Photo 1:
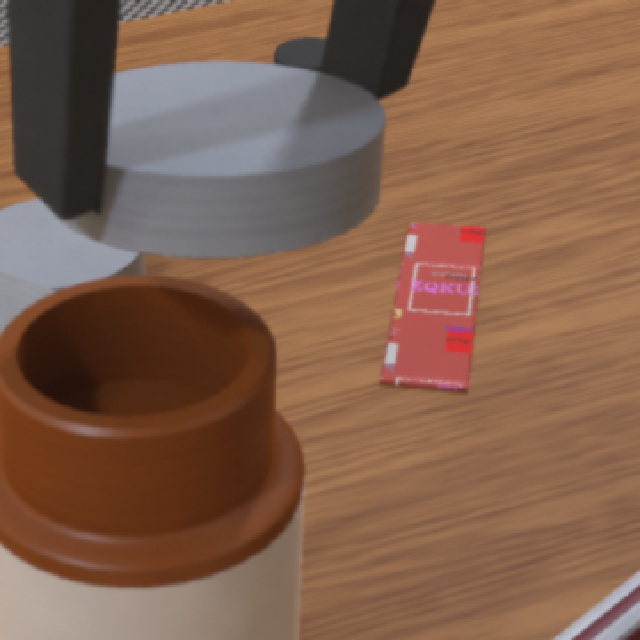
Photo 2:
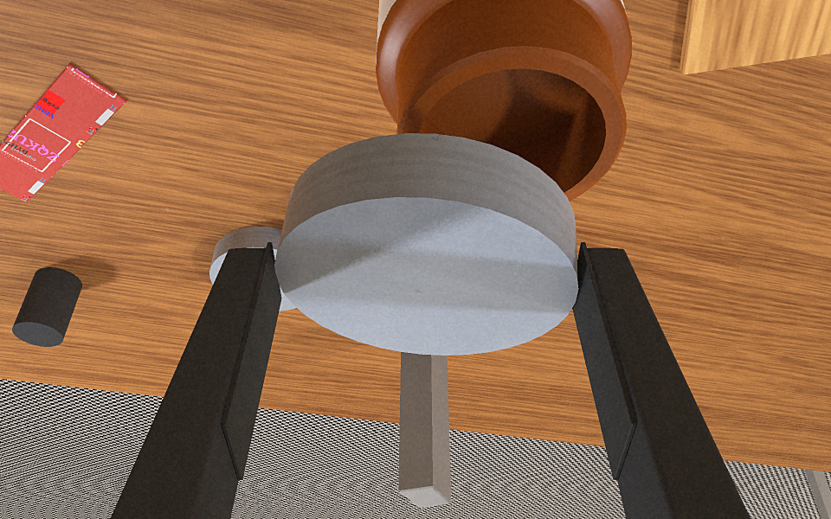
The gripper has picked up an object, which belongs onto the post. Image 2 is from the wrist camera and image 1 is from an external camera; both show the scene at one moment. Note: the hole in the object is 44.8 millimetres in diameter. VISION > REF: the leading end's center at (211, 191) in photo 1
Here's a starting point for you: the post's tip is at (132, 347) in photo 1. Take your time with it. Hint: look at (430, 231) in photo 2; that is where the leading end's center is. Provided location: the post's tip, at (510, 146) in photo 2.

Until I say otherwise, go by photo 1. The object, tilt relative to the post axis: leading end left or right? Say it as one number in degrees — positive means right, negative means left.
-1
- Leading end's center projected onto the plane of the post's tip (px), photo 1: (212, 311)
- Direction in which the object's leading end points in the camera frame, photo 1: [0.04, 0.85, 0.52]
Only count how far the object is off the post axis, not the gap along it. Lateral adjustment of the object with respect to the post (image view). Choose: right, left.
Left
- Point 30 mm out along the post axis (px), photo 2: (525, 272)
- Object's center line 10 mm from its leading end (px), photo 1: (212, 126)
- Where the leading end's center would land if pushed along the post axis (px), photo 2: (429, 147)
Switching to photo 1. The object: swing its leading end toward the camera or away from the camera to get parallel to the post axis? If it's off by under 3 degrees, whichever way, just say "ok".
Away
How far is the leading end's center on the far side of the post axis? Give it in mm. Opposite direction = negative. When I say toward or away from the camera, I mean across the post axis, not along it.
+9.3
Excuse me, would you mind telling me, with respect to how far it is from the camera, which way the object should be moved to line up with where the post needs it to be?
Nearer the camera
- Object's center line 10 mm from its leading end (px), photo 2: (425, 280)
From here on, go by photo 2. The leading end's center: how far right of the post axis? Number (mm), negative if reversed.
-15.4
